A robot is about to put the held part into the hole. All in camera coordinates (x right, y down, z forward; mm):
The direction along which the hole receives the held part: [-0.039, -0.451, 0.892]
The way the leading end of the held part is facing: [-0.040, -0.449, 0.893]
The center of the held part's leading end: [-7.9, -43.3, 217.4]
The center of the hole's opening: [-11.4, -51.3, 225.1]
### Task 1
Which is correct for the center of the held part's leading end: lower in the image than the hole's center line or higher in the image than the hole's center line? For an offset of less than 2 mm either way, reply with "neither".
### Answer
lower

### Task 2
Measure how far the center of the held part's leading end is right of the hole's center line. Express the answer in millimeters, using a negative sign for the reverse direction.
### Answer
3

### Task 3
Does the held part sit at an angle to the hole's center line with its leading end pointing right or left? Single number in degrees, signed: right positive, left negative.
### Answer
0

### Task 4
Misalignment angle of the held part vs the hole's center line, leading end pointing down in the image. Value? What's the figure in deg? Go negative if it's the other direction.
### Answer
0
